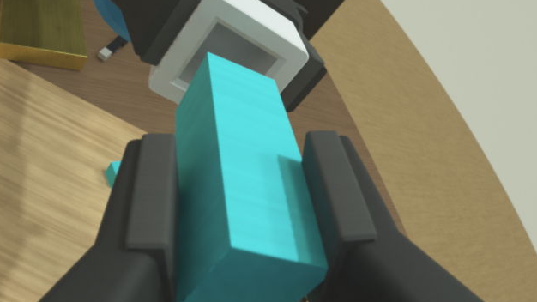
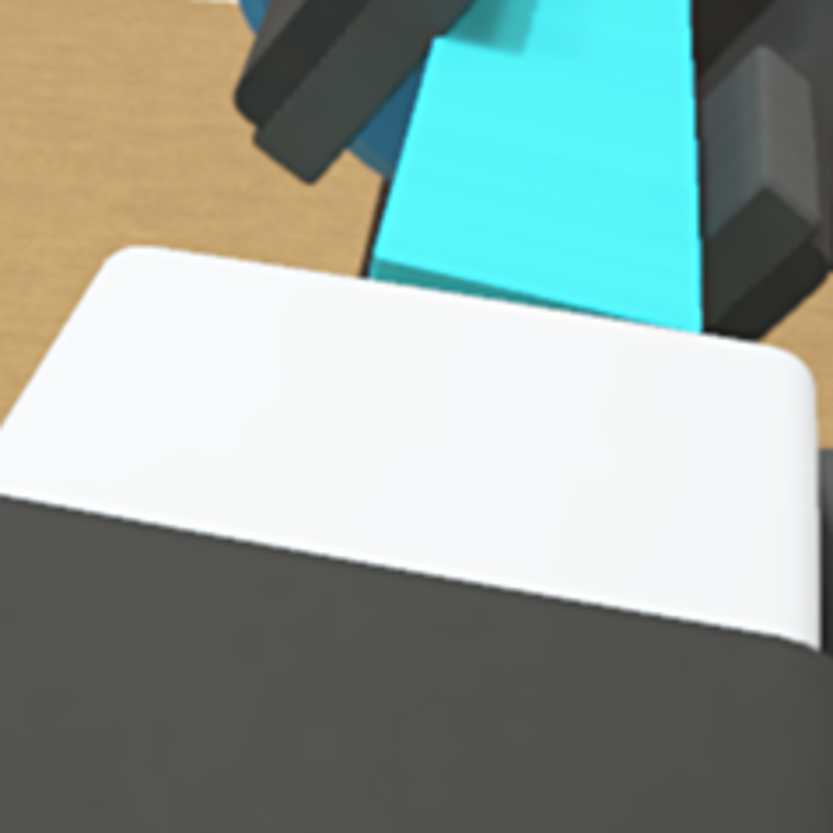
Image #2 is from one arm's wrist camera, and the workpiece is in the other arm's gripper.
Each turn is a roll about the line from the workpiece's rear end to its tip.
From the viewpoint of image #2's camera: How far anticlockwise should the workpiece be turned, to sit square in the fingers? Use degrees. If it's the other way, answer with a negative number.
-27

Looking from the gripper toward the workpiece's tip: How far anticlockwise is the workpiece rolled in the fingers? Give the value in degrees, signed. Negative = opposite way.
-27

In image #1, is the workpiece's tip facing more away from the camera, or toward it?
away
